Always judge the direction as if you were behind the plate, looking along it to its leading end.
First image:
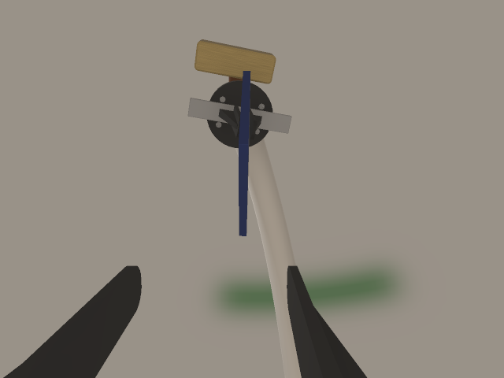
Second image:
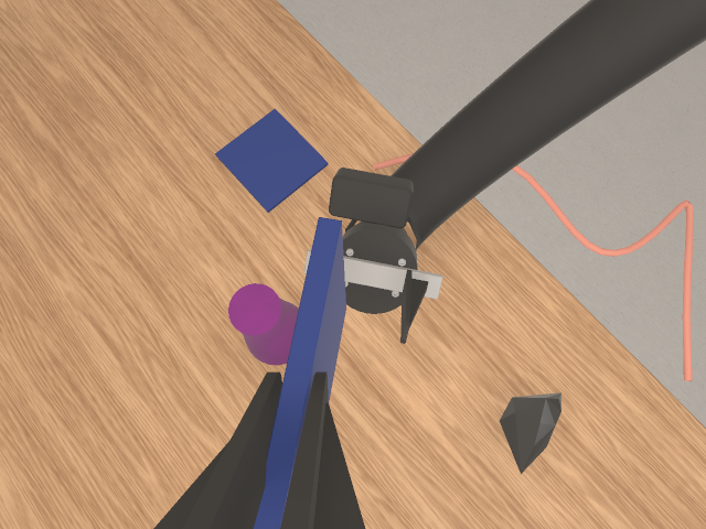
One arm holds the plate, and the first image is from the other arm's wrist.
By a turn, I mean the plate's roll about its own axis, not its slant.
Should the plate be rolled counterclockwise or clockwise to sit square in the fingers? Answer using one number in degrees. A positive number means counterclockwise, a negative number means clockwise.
10
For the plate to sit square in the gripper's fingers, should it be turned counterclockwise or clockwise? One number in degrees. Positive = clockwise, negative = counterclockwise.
-10
